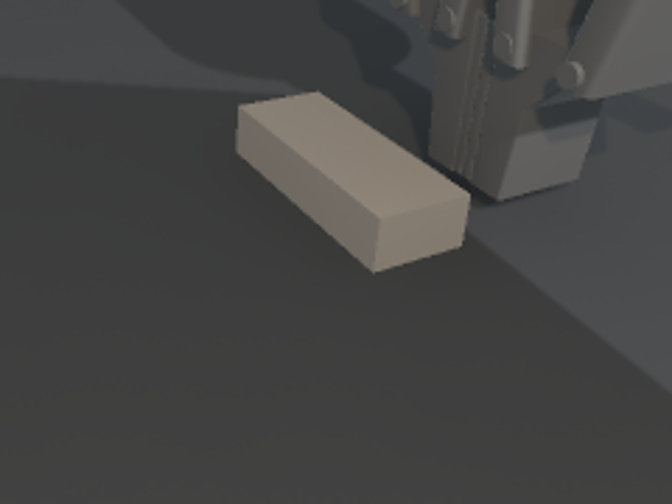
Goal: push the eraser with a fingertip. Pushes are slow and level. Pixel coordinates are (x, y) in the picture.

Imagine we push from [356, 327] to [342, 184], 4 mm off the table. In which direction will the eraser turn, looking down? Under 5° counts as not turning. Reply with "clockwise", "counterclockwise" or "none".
counterclockwise
